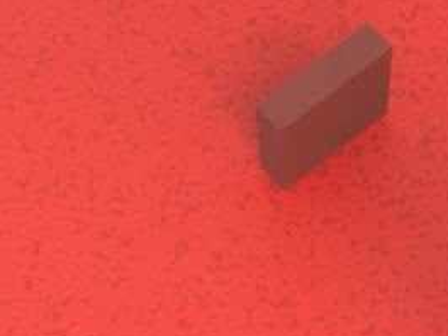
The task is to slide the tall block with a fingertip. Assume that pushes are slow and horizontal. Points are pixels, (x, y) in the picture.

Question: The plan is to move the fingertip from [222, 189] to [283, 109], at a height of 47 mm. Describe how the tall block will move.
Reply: It slides, and turns clockwise by about 5° (seen from above).
